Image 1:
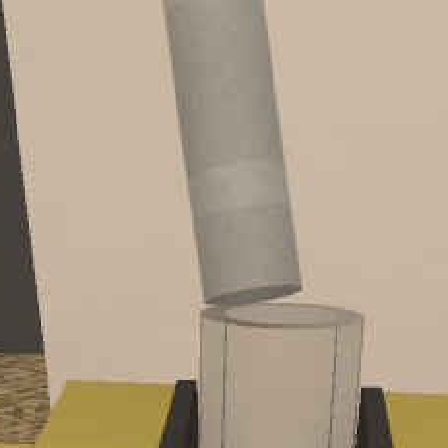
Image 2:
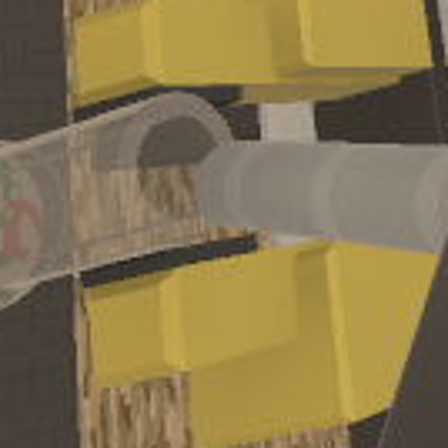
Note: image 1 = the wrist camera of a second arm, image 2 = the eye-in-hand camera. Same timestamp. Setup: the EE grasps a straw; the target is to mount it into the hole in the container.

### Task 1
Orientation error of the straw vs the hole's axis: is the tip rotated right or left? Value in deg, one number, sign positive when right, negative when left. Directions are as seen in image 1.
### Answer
10
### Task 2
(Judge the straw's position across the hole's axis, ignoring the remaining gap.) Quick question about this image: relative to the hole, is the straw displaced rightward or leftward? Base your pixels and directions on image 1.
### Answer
It's displaced leftward.
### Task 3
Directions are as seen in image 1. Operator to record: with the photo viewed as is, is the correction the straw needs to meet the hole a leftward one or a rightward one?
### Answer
Rightward
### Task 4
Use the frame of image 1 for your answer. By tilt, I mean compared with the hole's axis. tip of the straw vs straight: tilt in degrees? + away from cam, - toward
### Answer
-16°
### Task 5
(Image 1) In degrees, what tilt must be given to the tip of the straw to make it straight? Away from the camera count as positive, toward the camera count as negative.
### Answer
+16°
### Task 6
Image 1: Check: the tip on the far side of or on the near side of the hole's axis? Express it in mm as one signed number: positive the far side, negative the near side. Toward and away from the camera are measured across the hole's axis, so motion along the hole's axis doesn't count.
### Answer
-5.2
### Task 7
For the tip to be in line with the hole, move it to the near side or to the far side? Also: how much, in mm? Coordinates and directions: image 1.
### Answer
5.2 mm to the far side
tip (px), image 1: (252, 296)
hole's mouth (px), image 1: (281, 314)
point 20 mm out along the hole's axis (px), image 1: (291, 104)
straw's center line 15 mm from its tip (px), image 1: (231, 139)
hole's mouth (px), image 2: (180, 166)
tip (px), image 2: (234, 182)
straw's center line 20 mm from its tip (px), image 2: (318, 189)
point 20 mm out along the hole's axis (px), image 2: (302, 130)
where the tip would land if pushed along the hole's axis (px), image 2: (219, 186)
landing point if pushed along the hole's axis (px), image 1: (251, 322)
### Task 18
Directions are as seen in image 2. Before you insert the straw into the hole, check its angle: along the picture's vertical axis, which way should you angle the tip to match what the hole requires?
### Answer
Down
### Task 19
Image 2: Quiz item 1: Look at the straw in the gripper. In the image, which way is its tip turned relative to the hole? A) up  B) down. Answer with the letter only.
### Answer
A
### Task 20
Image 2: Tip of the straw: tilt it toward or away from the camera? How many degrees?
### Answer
Toward, 17°
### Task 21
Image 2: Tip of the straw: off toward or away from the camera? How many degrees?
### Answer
Away, 17°
